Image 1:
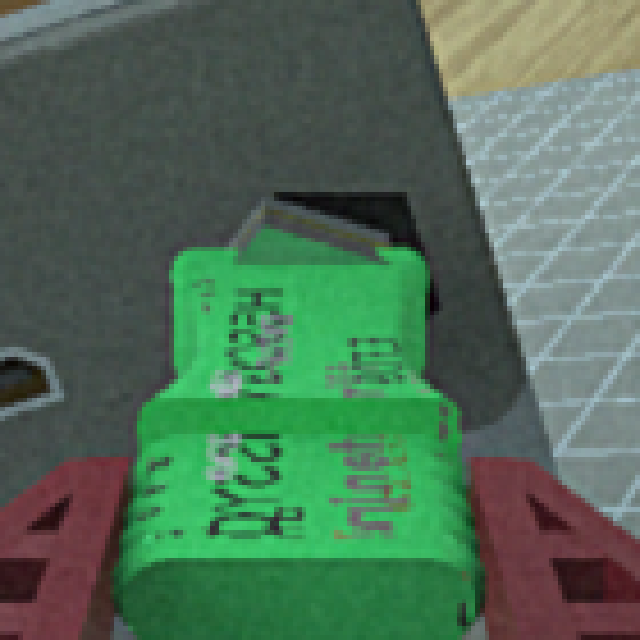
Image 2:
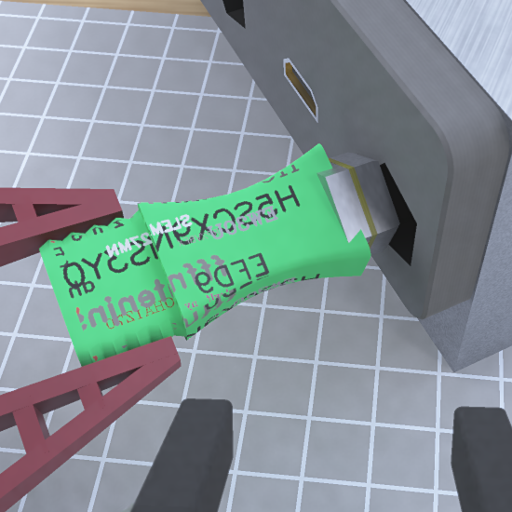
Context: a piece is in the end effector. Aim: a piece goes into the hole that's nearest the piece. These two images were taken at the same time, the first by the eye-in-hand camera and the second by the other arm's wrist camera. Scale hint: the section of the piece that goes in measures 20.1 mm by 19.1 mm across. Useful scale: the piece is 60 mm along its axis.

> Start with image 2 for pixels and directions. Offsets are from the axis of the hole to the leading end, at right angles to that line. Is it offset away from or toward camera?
Away
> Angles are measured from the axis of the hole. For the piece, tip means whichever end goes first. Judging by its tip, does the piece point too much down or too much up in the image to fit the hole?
down
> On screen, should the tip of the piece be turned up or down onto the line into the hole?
up
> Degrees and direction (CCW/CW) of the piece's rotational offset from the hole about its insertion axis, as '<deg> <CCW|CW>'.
18 CW
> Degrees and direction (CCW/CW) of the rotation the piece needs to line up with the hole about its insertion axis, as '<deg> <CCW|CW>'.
18 CCW
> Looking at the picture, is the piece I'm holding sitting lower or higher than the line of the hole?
higher
